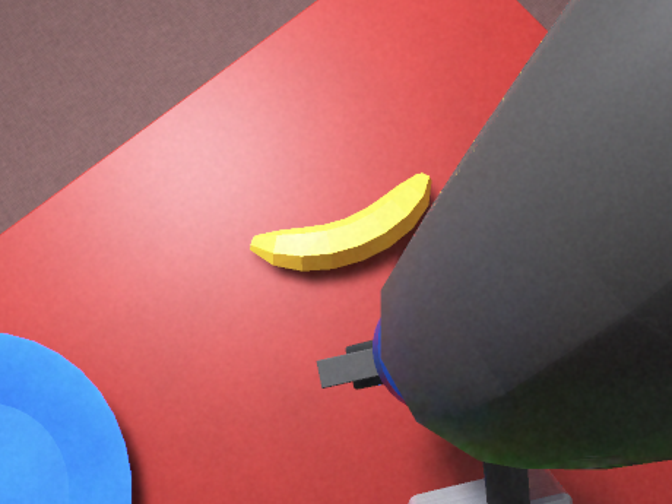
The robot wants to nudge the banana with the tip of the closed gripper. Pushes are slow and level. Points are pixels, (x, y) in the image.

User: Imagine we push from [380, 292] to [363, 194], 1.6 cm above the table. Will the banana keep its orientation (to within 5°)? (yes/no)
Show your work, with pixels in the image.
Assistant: In the image, it goes mostly up.
The center of mass is at [350, 232].
The push's line passes right of the center of mass.
Pushing up, right of the center of mass, turns it counterclockwise.
Answer: no
